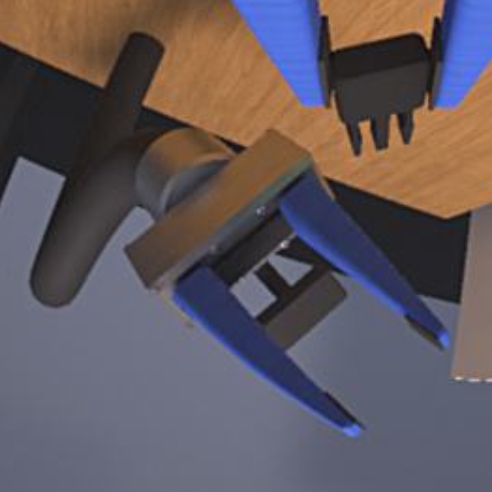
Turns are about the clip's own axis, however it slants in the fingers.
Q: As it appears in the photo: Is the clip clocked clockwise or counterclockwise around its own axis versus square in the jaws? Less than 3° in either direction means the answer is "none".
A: Counterclockwise
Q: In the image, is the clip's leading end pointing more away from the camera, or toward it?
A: Away
